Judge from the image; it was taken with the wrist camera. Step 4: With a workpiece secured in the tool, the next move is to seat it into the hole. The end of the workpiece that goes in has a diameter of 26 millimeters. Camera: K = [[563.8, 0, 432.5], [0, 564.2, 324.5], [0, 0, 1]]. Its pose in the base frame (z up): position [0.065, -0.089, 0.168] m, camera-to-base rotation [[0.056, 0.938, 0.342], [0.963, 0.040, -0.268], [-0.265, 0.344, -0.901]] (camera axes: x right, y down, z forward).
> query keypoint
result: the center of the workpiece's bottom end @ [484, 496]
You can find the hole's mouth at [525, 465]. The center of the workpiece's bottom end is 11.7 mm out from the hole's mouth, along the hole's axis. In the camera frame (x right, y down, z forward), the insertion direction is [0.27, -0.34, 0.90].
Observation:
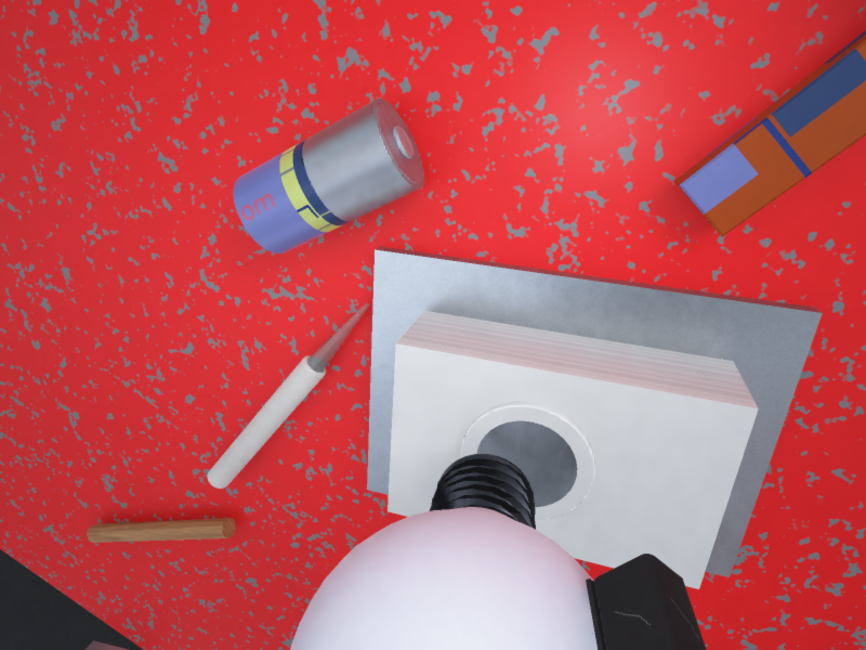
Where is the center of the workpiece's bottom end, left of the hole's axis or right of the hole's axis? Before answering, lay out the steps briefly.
Leading end at [484, 496], hole at [525, 465]
Gap along the axis ≈ 11.7 mm
Pushed straight in, it lands at [492, 470]
Its miss has a component of 31.0 px left
Scale that way ≈ 3.68 px/mm
Offset = 31.0 / 3.68 = 8.4 mm
=> Left
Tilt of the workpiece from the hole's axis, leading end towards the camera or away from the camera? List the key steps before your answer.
If it were straight, the workpiece would be seen about 39° from end-on
It's seen about 31° from end-on
Its rear end leans 39 - 31 = 8° towards the camera, so its leading end points away from the camera
=> Away
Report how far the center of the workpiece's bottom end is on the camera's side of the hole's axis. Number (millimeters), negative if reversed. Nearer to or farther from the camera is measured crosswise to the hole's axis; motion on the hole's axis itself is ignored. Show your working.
Leading end at [484, 496], hole at [525, 465]
Gap along the axis ≈ 11.7 mm
Pushed straight in, it lands at [492, 470]
Its miss has a component of 14.2 px away from the camera
Scale that way ≈ 3.02 px/mm
Offset = 14.2 / 3.02 = 4.7 mm
=> -4.7
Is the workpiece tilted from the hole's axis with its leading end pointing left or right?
Left
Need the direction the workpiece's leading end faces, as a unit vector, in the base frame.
[0.11, -0.12, -0.99]
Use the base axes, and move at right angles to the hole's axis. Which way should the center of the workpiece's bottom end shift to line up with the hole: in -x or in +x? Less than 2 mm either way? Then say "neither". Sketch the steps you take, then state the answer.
Move right ≈ 8.4 mm, along [0.21, 0.98, 0.00]
Move away from the camera ≈ -4.7 mm, along [0.98, -0.21, 0.00]
x: 8.4 × 0.21 + -4.7 × 0.98 = -2.8 mm
=> -x
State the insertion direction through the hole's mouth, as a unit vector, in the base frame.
[0.00, 0.00, -1.00]
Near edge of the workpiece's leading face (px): [493, 456]
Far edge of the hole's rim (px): [515, 504]
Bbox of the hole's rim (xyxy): [476, 421, 577, 507]
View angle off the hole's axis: 35 degrees
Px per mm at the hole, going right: 3.7
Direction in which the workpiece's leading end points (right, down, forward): [0.16, -0.25, 0.96]
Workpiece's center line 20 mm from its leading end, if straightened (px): [468, 550]
